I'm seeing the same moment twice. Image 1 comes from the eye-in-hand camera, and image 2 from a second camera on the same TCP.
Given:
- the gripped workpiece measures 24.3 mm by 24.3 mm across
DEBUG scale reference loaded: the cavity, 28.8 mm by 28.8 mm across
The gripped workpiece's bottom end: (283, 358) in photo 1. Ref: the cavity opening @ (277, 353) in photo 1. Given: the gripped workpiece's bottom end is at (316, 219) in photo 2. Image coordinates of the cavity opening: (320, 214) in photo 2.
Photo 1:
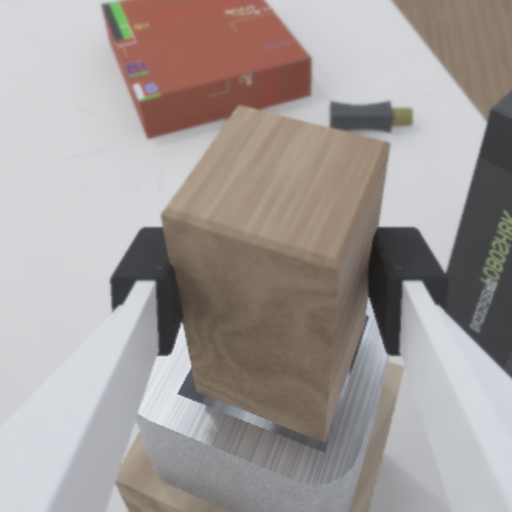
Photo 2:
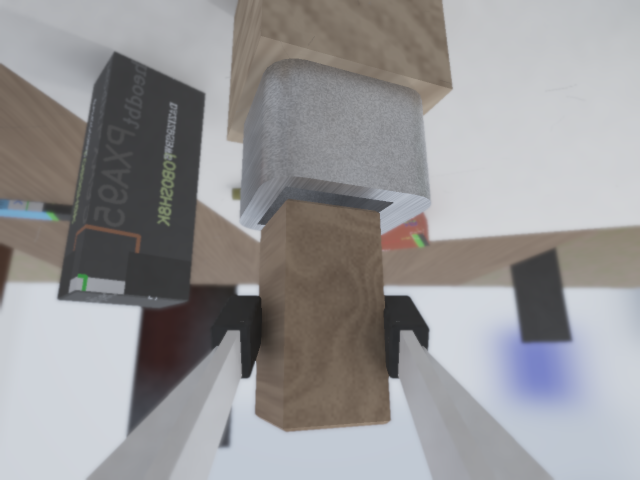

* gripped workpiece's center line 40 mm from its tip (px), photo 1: (282, 217)
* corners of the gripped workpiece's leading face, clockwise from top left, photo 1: (253, 292), (358, 328), (321, 438), (202, 391)
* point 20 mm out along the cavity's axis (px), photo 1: (276, 293)
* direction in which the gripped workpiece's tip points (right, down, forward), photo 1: [0.01, 0.75, 0.66]
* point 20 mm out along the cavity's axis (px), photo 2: (321, 286)
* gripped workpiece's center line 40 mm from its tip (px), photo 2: (317, 378)
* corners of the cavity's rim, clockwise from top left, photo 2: (285, 186), (394, 202), (346, 234), (256, 224)
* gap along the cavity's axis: 2.4 mm
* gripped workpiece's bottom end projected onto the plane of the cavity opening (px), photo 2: (316, 210)
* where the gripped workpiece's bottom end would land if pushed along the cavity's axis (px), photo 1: (283, 365)
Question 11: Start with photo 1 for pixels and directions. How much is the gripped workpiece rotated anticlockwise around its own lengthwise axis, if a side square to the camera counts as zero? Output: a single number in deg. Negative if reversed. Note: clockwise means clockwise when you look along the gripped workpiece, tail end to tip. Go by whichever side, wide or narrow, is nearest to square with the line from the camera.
-22
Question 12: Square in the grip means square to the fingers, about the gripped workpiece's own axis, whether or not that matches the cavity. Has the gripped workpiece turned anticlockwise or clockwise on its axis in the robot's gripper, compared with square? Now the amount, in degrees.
clockwise, 22°
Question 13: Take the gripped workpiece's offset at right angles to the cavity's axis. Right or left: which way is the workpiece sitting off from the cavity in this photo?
right
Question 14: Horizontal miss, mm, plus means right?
1.1 mm
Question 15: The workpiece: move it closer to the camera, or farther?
Farther
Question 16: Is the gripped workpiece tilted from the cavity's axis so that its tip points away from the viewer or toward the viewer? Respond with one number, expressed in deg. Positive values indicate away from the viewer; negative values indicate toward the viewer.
0
